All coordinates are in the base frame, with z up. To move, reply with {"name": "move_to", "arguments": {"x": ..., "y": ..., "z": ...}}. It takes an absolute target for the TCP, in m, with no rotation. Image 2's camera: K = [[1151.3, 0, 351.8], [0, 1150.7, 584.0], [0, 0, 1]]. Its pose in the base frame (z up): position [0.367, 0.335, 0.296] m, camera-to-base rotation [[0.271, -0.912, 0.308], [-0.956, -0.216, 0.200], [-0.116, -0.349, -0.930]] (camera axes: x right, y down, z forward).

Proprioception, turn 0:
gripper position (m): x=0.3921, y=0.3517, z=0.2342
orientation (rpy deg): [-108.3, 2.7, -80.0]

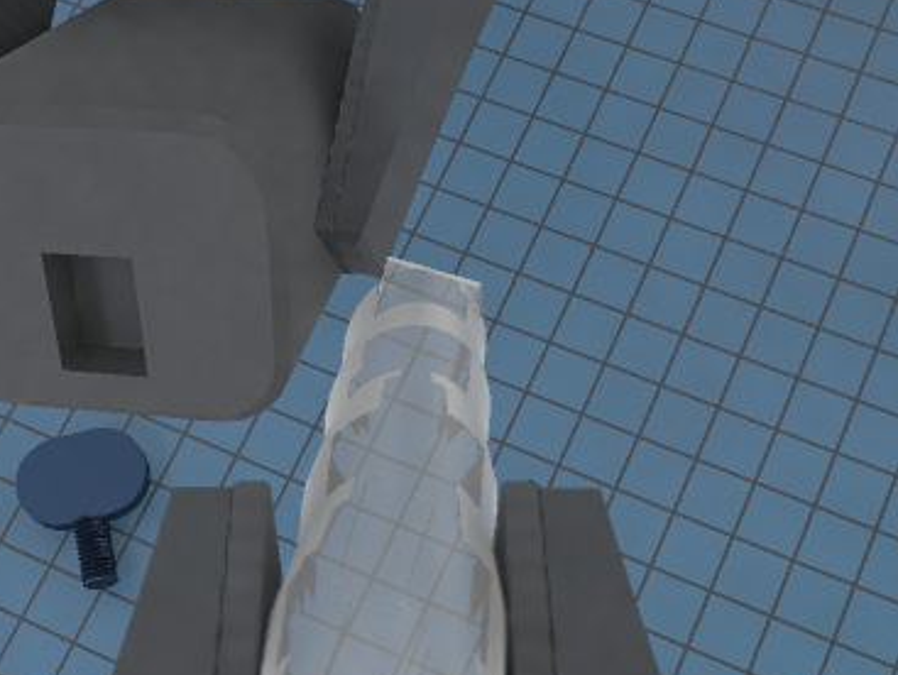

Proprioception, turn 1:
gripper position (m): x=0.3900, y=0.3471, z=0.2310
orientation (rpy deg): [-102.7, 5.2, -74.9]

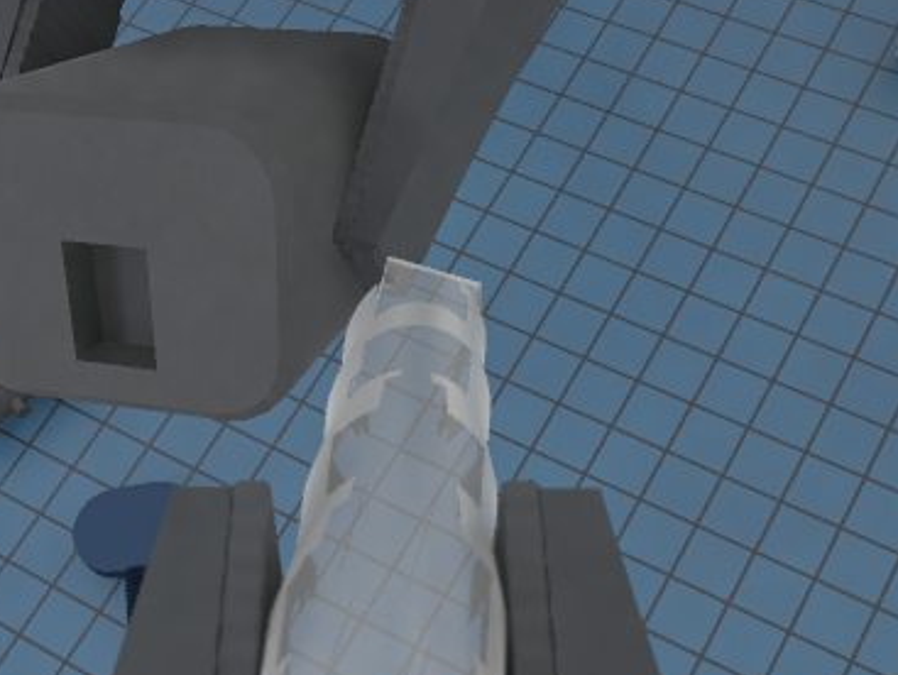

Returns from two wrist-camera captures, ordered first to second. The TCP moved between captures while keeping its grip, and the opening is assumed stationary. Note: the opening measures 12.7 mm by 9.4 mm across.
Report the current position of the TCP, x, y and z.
x=0.3900, y=0.3471, z=0.2310

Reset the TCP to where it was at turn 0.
{"name": "move_to", "arguments": {"x": 0.3921, "y": 0.3517, "z": 0.2342}}

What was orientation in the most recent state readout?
[-102.7, 5.2, -74.9]

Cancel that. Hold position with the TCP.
{"name": "move_to", "arguments": {"x": 0.3900, "y": 0.3471, "z": 0.2310}}
